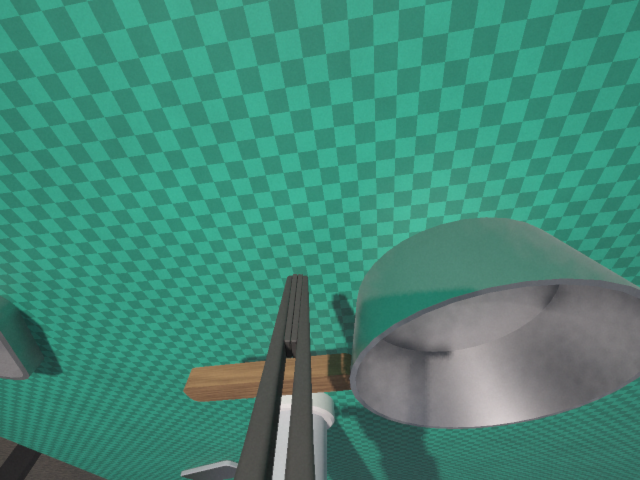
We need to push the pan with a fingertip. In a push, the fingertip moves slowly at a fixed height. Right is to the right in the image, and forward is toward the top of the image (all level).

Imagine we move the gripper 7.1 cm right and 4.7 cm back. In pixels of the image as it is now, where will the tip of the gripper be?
(428, 341)

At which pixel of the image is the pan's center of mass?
(455, 322)

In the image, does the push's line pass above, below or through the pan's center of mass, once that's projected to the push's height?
Through it

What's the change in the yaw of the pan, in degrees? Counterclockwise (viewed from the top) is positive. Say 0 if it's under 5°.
0
